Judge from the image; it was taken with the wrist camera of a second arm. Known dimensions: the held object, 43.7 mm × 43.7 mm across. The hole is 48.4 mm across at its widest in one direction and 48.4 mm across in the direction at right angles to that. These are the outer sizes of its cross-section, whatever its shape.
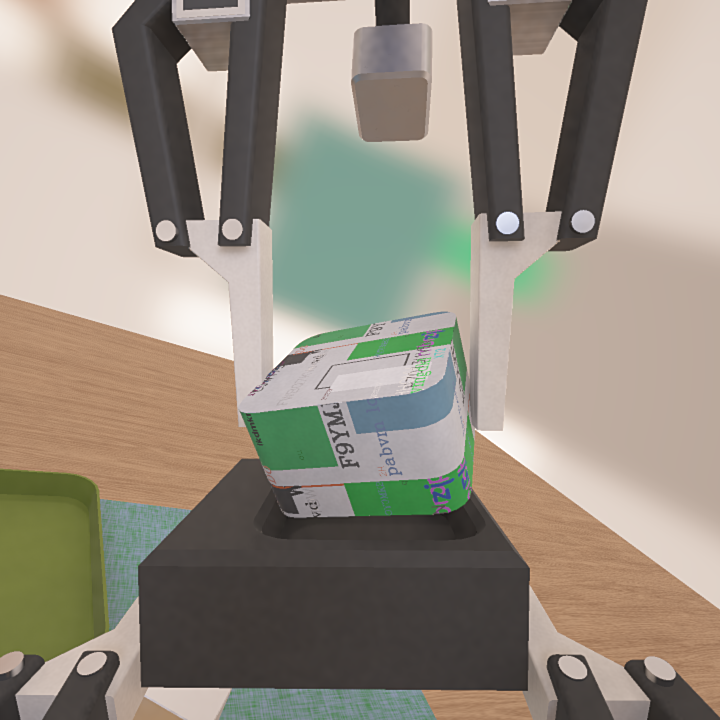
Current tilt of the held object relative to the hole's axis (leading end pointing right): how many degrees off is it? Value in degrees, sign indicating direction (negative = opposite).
15
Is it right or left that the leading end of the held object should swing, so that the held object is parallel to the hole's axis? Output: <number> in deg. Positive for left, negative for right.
15
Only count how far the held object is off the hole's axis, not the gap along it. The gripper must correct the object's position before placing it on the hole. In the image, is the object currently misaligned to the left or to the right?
To the right
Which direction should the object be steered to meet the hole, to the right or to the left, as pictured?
It should be steered to the left.
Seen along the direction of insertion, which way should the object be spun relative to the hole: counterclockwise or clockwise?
It should be spun counterclockwise.
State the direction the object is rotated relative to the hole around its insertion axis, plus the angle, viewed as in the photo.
clockwise, 18°
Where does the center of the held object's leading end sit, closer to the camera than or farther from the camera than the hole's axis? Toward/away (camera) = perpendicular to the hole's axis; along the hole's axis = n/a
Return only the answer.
Closer
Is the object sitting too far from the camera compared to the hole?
No
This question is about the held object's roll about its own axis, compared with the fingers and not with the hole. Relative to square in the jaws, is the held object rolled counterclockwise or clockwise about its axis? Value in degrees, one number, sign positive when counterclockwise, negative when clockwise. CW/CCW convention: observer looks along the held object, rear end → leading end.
-11
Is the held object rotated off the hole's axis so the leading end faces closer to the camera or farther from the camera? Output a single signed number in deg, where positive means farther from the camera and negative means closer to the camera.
19
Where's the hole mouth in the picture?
[367, 494]
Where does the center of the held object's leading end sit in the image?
[384, 452]
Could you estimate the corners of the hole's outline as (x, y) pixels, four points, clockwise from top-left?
[290, 466], [443, 466], [486, 536], [253, 535]
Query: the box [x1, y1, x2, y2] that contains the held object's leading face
[271, 399, 476, 518]
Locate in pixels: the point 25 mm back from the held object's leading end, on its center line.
[357, 362]
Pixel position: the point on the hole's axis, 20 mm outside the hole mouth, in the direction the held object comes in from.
[367, 418]
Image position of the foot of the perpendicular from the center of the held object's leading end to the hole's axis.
[367, 447]
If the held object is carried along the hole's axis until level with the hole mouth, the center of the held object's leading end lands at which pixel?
[384, 501]
